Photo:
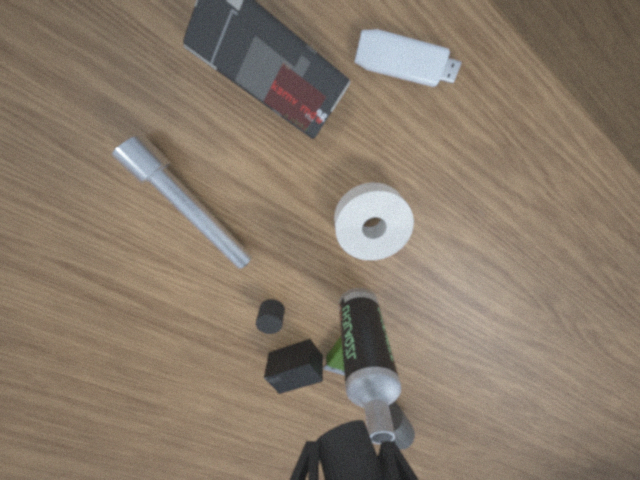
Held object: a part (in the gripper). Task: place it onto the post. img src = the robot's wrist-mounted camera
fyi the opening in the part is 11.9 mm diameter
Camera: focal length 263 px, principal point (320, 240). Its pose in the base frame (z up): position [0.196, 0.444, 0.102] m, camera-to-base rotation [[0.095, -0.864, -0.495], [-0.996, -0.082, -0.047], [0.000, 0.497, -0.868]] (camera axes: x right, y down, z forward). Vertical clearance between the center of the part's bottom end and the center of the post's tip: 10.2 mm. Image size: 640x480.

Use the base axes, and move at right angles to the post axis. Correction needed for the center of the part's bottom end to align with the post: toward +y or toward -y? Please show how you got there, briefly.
Move to the right ≈ 15.1 mm, along [0.24, -0.97, 0.00]
Move away from the viewer ≈ 30.0 mm, along [-0.97, -0.24, 0.00]
y: 15.1 × -0.97 + 30.0 × -0.24 = -21.8 mm
Final answer: -y
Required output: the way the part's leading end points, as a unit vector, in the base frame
[0.14, 0.32, -0.94]
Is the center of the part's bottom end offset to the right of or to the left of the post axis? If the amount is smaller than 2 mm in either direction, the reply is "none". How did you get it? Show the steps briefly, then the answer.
Leading end at (340, 432), post at (381, 438)
Gap along the axis ≈ 10.2 mm
Pushed straight on, it lands at (338, 401)
Its miss has a component of 38.4 px to the left
Scale that way ≈ 2.54 px/mm
Offset = 38.4 / 2.54 = 15.1 mm
Final answer: Left
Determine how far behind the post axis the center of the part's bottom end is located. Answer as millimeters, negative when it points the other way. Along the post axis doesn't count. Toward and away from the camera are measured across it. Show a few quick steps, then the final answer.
Leading end at (340, 432), post at (381, 438)
Gap along the axis ≈ 10.2 mm
Pushed straight on, it lands at (338, 401)
Its miss has a component of 39.9 px toward the viewer
Scale that way ≈ 1.33 px/mm
Offset = 39.9 / 1.33 = 30.0 mm
Final answer: -30.0
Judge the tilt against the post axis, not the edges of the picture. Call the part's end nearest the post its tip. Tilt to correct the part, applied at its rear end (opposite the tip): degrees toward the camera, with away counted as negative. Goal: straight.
13°
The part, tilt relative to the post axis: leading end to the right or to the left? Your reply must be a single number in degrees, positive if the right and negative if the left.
-16
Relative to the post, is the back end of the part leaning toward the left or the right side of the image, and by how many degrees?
Toward the right side, 16 degrees
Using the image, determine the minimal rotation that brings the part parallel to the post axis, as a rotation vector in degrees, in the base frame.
[-19, 8, 0]
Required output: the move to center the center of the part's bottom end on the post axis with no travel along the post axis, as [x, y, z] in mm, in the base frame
[-25.6, -21.8, 0.0]
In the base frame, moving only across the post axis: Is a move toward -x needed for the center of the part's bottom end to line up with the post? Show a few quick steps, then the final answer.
Move to the right ≈ 15.1 mm, along [0.24, -0.97, 0.00]
Move away from the viewer ≈ 30.0 mm, along [-0.97, -0.24, 0.00]
x: 15.1 × 0.24 + 30.0 × -0.97 = -25.5 mm
Final answer: Yes
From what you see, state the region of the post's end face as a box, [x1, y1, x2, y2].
[368, 431, 395, 444]
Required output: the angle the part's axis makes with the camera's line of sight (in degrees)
78°
